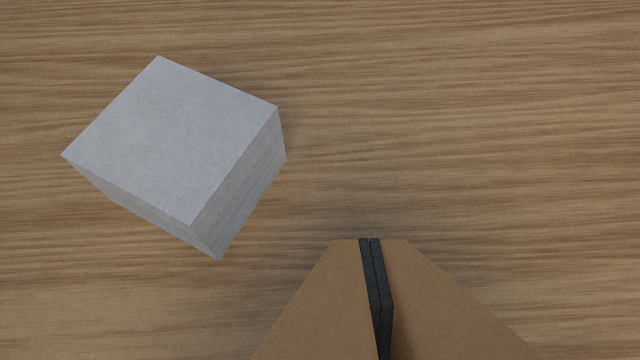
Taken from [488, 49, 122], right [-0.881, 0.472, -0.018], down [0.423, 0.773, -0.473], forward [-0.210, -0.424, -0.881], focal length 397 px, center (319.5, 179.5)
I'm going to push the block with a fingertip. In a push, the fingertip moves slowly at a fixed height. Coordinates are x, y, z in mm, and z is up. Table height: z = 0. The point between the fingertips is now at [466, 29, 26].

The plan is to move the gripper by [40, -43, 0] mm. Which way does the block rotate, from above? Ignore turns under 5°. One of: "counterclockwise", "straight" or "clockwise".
clockwise
